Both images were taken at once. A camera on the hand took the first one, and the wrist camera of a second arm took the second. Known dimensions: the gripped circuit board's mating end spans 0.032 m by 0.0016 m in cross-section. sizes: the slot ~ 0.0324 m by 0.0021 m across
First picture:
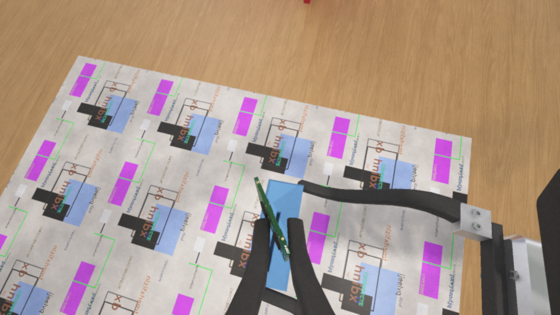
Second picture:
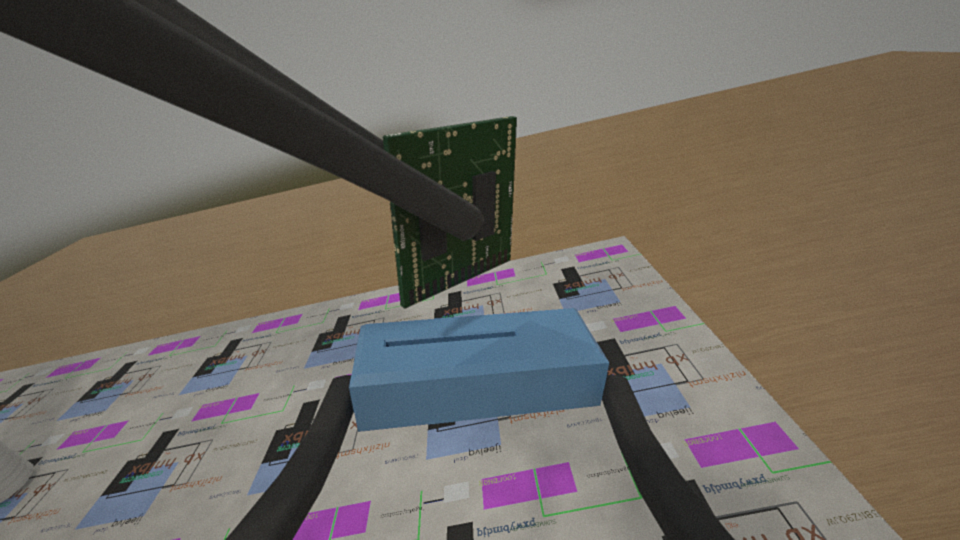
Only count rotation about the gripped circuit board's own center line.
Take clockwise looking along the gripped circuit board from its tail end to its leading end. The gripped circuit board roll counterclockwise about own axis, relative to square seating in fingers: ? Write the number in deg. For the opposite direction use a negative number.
23

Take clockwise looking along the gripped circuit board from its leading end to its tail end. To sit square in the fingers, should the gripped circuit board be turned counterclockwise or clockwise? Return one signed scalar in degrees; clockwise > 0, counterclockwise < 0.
-23

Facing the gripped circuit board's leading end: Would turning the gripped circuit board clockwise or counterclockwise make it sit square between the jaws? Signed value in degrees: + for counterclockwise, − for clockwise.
23

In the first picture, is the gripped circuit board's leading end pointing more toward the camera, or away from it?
Away

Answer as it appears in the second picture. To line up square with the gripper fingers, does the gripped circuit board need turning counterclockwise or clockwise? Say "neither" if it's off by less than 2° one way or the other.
Clockwise
